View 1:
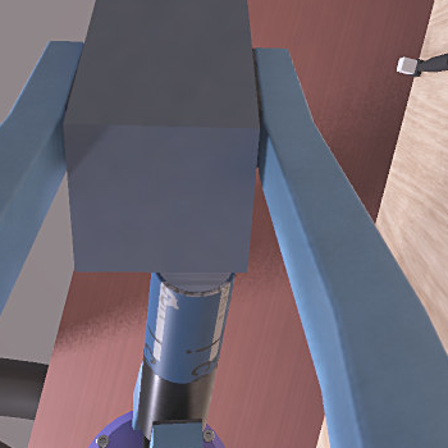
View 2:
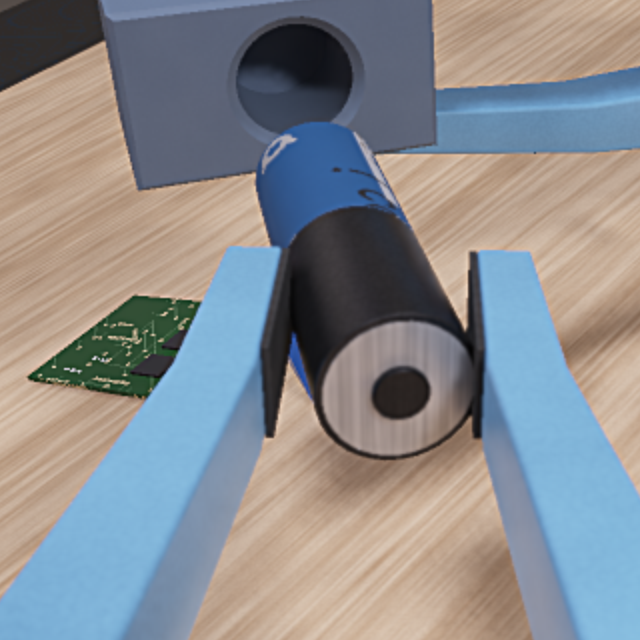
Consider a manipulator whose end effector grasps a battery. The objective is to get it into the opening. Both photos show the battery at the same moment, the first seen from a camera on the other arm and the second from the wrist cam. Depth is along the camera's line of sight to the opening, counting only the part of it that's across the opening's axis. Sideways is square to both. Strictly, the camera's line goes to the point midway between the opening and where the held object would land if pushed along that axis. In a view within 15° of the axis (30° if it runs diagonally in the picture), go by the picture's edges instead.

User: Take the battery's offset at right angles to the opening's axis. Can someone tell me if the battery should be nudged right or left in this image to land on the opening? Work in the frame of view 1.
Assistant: It should be nudged left.
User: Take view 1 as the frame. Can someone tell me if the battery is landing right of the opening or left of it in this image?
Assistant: It's landing right of it.
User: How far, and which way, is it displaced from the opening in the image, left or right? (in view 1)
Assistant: 6.9 mm right
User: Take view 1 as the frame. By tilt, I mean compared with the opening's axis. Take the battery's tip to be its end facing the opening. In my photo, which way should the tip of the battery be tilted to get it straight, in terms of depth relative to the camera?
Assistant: Away from the camera
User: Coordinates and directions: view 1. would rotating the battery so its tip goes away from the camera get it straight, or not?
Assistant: yes
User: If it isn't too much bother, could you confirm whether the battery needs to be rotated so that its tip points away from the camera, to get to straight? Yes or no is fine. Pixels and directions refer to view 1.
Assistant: Yes
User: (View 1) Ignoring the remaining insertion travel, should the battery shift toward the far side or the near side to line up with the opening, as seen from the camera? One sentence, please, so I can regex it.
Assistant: It should shift toward the near side.
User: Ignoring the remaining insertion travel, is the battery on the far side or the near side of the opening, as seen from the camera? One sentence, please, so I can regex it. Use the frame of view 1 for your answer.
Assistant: It is on the far side.
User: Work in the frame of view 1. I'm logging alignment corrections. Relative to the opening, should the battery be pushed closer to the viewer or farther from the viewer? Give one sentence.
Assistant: It should be pushed closer to the viewer.
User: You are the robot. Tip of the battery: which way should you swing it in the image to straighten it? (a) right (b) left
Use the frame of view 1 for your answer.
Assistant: b
